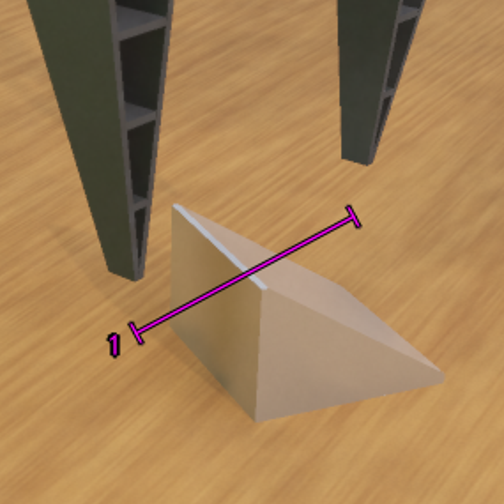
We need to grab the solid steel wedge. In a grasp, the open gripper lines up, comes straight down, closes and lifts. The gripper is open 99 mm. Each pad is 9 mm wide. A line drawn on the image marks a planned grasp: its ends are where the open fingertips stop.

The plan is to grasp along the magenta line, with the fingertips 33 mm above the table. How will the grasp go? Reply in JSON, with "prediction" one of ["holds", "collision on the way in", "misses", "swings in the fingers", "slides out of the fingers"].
{"prediction": "slides out of the fingers"}
